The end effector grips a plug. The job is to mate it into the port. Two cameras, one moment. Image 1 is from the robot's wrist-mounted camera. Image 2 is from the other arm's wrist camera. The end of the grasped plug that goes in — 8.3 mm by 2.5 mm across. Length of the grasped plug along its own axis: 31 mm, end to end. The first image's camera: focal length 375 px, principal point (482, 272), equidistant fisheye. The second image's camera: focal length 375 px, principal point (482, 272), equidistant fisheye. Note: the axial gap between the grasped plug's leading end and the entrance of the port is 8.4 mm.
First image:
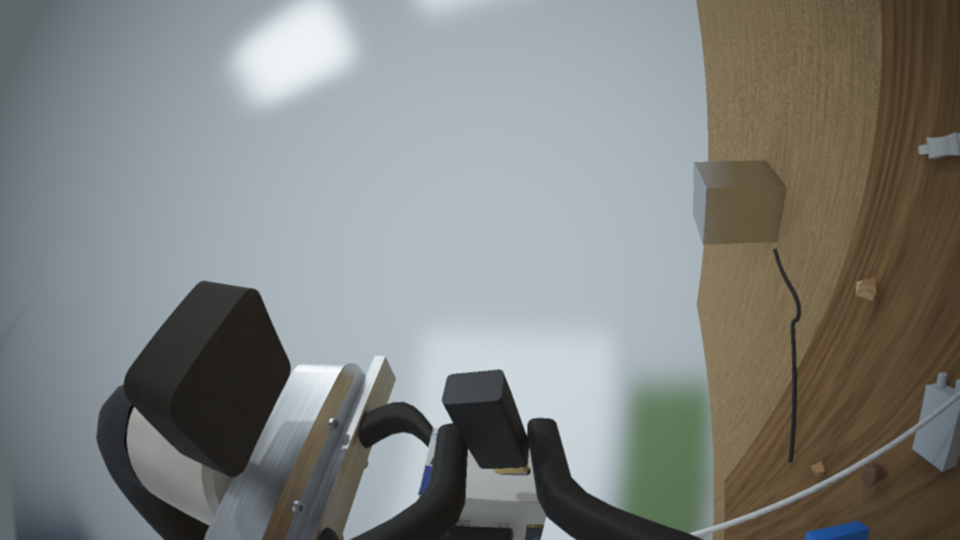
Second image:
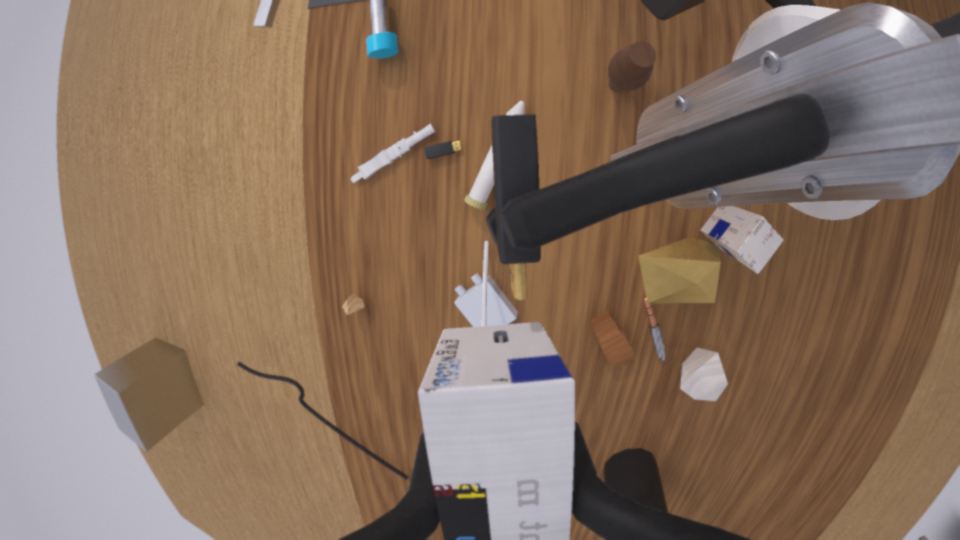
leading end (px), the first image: (511, 469)
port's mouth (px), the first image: (514, 470)
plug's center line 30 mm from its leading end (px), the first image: (474, 391)
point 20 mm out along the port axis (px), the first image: (514, 428)
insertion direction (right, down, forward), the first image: [0.06, 0.84, 0.53]
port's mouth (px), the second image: (500, 336)
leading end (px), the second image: (519, 291)
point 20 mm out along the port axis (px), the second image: (493, 230)
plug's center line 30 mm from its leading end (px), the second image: (512, 125)
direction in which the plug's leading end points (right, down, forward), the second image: [0.06, 0.95, 0.31]
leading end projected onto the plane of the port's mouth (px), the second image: (521, 335)
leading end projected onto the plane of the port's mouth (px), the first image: (511, 484)
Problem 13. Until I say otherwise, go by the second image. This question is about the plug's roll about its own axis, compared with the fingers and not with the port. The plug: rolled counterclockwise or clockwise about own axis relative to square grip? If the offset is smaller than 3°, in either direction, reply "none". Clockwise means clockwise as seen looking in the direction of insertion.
clockwise
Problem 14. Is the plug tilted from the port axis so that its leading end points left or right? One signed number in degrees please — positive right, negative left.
-2
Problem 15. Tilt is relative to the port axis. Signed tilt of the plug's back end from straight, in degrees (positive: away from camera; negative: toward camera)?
-12°
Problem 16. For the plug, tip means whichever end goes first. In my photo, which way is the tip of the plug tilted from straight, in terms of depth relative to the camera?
Away from the camera
